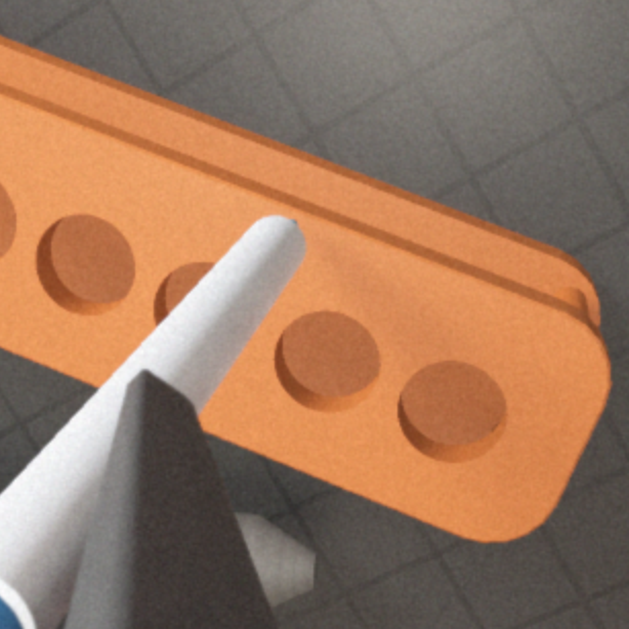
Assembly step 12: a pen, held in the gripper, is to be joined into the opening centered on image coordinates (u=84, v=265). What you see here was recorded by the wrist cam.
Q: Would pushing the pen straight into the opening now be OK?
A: No. Move the pen 28 mm to the left and 8 mm toward the bottom of the picture. Then slide it straight in.
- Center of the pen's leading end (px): (294, 222)
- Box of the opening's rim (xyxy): [35, 213, 135, 315]
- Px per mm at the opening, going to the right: 7.3
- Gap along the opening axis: 2 mm
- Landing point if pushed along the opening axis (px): (297, 219)
